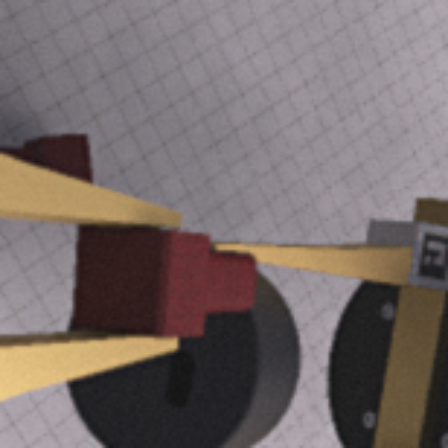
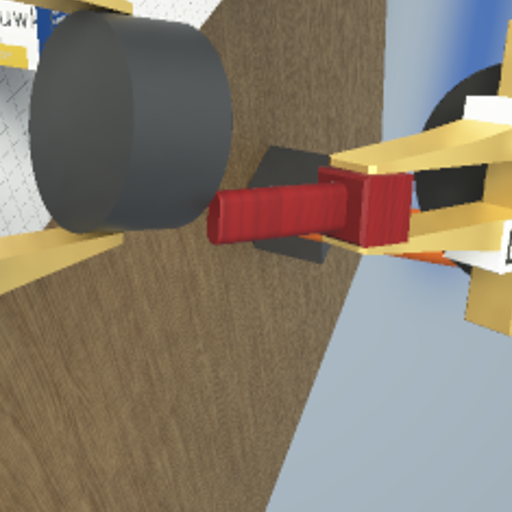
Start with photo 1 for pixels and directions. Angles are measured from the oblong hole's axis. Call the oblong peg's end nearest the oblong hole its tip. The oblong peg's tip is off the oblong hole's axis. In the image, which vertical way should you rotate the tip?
Down
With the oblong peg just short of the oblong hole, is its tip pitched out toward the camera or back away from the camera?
Back away from the camera
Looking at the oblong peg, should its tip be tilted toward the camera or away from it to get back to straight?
toward
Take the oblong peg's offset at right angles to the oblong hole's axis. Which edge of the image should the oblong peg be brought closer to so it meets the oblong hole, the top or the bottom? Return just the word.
bottom
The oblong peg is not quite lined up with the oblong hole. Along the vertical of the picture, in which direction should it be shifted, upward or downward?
Downward
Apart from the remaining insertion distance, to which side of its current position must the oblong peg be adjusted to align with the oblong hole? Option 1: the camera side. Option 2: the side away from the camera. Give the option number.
2
